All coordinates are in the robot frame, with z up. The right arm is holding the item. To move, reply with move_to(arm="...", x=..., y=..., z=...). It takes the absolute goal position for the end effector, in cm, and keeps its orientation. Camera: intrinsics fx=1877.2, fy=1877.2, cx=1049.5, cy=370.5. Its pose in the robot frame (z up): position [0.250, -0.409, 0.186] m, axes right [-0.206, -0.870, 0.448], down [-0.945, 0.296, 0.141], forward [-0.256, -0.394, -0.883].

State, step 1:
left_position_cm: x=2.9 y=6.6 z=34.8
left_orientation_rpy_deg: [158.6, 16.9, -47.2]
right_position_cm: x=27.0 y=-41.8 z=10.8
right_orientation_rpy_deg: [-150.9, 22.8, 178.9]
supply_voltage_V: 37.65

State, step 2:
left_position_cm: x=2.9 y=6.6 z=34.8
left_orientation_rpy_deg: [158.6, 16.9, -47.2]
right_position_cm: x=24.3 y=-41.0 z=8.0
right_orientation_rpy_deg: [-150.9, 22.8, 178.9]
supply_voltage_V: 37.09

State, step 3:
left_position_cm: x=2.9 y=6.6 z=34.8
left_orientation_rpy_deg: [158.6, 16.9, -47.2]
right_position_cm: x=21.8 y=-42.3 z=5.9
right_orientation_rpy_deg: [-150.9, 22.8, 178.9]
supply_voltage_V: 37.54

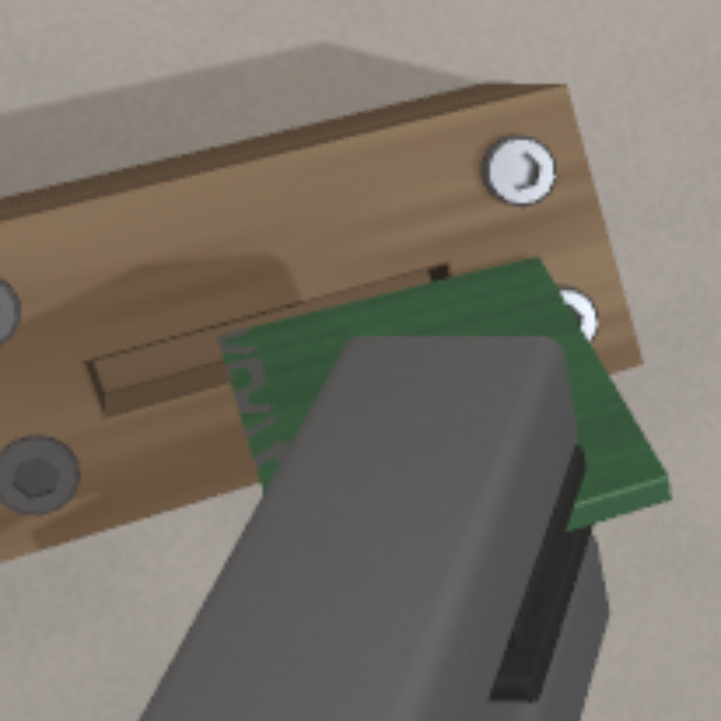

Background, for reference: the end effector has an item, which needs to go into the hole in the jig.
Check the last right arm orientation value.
[-150.9, 22.8, 178.9]
